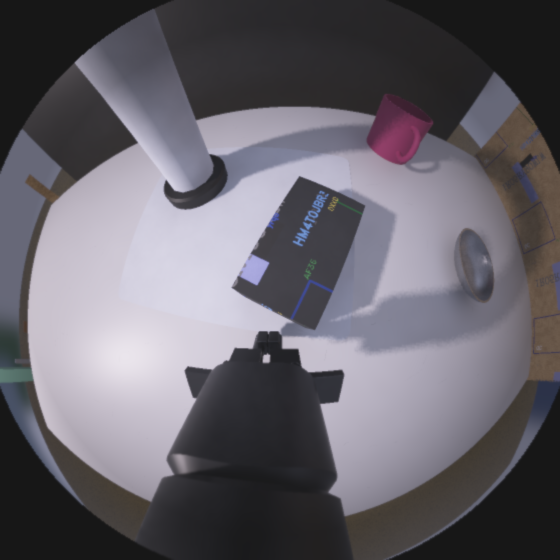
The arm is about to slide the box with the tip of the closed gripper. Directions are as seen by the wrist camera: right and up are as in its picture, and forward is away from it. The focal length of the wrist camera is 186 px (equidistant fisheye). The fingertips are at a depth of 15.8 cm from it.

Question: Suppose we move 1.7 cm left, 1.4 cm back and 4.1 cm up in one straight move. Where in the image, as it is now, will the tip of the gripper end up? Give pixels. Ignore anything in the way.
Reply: [245, 292]

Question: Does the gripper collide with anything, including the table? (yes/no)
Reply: yes
